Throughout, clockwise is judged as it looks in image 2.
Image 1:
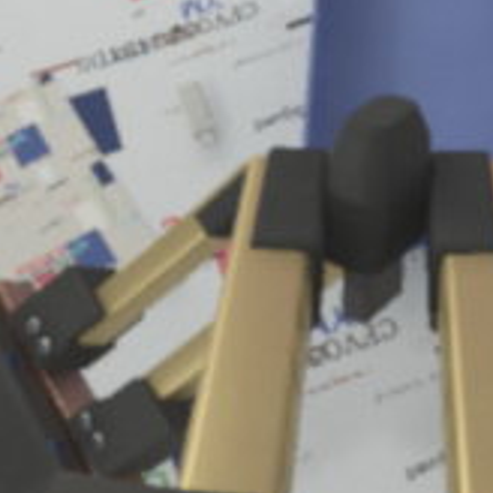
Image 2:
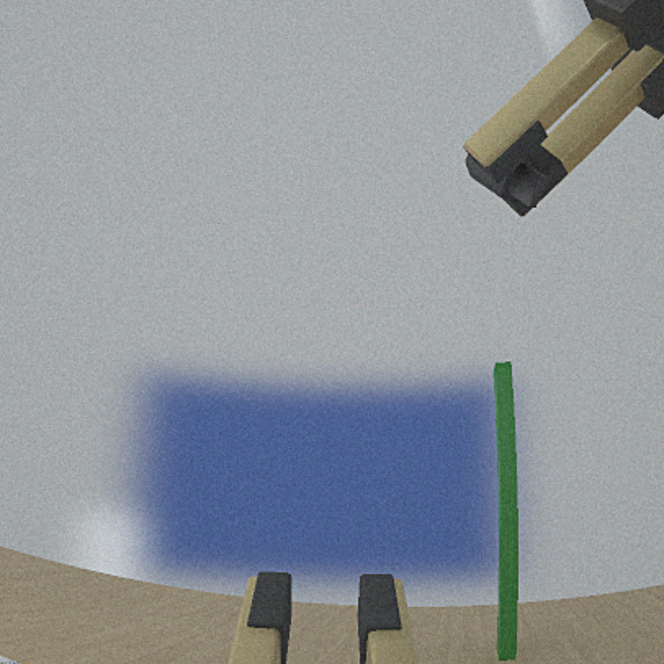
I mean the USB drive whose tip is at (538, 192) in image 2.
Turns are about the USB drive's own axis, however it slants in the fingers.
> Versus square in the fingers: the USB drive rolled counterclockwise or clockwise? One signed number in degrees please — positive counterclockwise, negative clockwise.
30

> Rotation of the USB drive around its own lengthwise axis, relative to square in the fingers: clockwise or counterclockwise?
Counterclockwise

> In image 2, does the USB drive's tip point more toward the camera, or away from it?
Toward
